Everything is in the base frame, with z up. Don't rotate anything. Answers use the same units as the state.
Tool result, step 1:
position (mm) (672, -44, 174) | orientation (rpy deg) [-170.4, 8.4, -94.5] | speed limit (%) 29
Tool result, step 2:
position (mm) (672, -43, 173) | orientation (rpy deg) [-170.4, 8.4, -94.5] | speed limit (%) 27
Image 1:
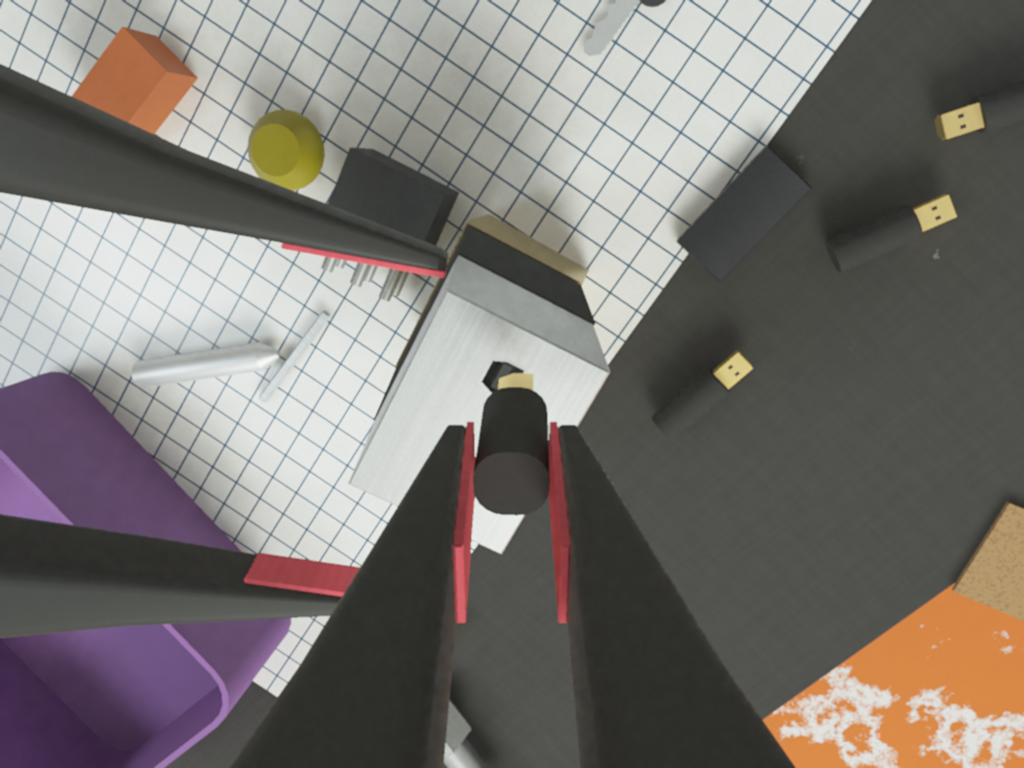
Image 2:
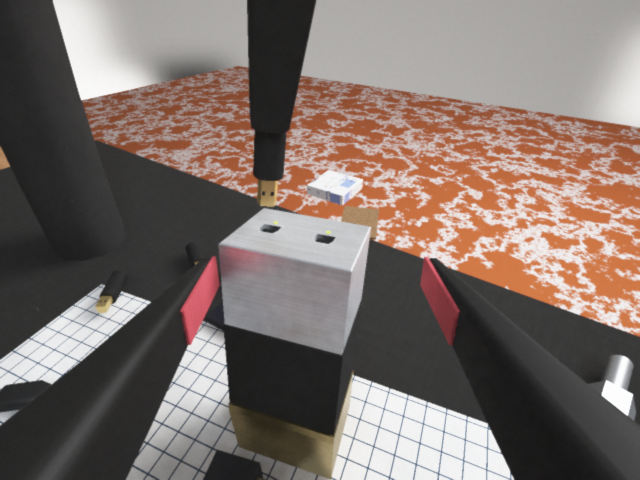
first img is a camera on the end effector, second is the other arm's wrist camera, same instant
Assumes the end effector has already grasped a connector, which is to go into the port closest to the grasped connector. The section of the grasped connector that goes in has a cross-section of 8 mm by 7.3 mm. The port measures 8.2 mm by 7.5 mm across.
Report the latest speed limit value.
27%
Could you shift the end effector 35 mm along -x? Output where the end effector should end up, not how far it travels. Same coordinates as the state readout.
(637, -43, 173)
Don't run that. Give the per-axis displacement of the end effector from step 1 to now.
(0, 1, -1)
